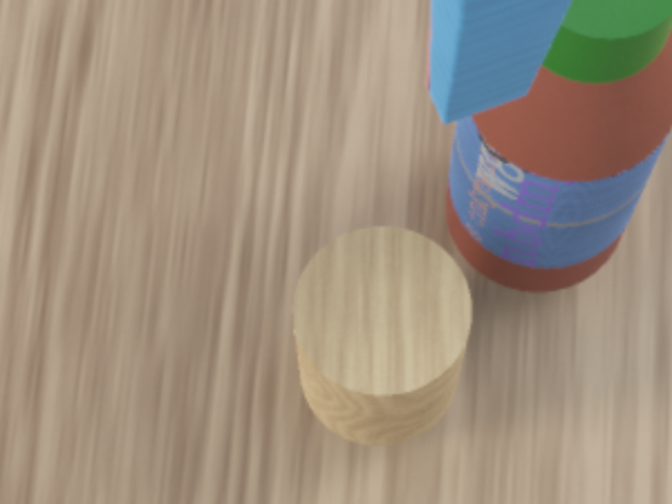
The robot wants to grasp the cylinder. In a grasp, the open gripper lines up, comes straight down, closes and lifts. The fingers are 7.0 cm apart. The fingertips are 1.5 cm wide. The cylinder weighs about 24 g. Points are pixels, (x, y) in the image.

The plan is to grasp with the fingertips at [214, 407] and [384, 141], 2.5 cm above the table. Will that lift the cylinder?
No.
